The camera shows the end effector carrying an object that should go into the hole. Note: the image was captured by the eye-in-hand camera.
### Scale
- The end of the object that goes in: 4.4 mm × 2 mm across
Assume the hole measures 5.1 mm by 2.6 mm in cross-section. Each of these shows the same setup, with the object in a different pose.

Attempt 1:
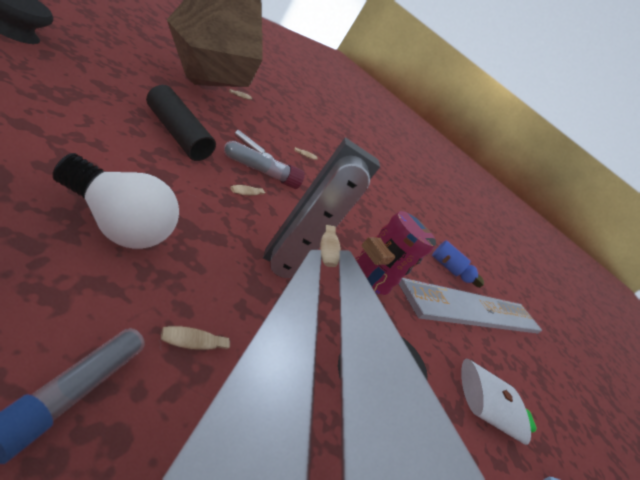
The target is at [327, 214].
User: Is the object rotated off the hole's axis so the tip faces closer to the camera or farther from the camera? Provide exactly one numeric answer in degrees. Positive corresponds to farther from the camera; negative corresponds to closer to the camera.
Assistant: -3
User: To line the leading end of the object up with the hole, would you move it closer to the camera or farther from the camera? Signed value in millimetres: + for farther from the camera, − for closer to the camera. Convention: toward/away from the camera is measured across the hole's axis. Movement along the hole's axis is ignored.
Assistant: -0.8
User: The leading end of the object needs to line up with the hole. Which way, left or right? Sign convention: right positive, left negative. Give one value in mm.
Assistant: -1.3

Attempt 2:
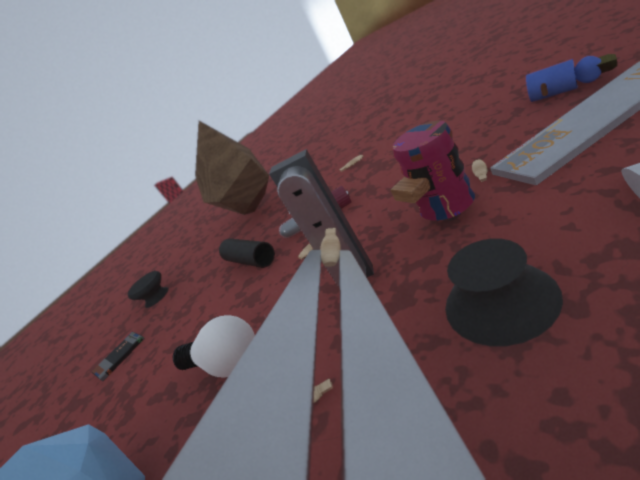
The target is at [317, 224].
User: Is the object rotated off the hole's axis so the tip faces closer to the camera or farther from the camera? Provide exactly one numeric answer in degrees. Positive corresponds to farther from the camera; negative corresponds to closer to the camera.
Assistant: 0
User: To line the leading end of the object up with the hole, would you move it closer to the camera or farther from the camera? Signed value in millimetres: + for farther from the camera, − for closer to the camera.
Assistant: 3.6
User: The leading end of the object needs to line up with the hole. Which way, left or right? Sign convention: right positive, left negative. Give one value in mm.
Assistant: -6.3

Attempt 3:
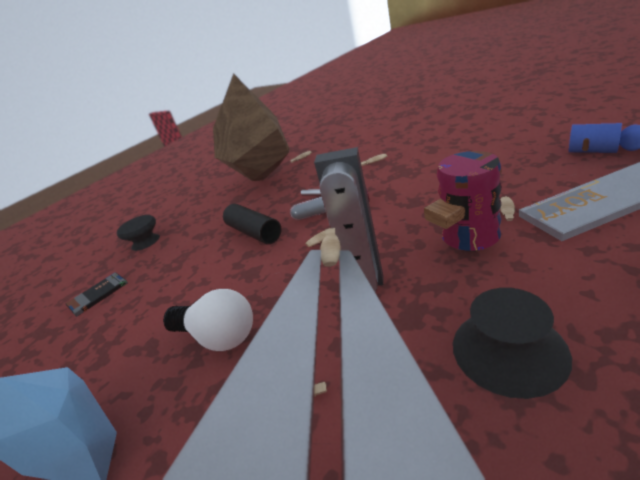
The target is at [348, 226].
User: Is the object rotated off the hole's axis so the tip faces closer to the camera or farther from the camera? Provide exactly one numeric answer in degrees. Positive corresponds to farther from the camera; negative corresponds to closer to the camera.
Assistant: 3
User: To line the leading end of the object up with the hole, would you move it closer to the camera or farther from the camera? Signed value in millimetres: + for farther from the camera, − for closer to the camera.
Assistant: 1.0
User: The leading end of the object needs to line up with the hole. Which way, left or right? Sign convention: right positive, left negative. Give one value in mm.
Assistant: 8.0

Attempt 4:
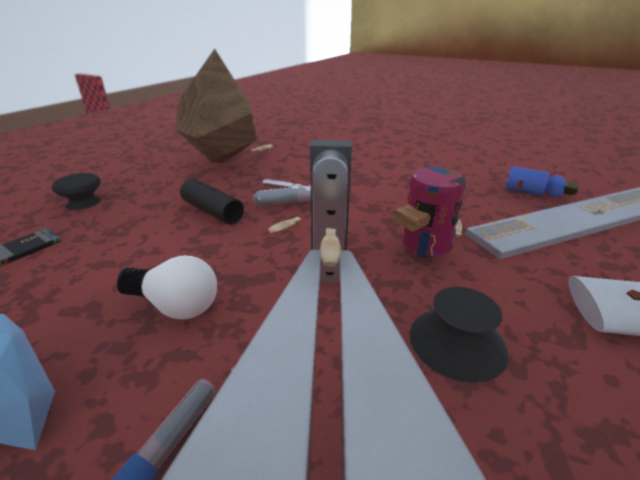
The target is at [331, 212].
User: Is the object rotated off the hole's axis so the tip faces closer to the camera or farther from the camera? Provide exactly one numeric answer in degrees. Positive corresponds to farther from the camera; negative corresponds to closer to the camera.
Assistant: 0
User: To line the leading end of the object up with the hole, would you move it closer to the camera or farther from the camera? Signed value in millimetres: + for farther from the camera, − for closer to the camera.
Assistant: 0.0
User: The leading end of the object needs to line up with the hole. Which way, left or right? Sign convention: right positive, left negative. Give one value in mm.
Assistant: 0.0
